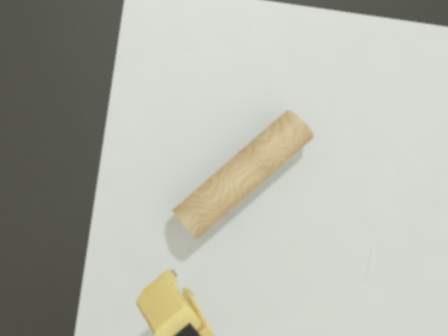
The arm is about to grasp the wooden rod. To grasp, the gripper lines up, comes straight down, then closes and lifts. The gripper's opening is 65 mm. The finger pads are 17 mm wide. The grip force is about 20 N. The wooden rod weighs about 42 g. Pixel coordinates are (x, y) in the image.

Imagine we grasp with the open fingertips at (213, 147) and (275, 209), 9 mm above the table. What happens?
It's held firmly, and lifts cleanly.
